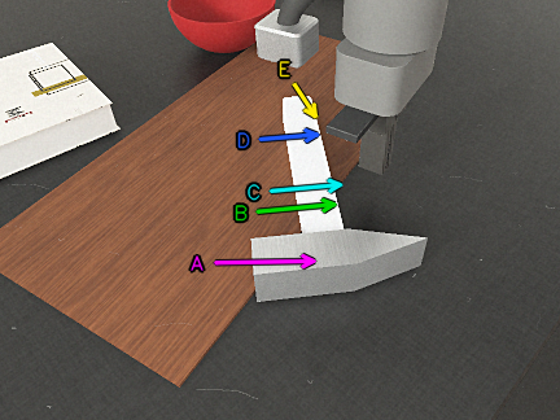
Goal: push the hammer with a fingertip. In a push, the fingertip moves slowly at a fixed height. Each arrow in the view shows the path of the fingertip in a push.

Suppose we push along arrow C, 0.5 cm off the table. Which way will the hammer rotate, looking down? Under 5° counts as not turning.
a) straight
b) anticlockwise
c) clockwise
c
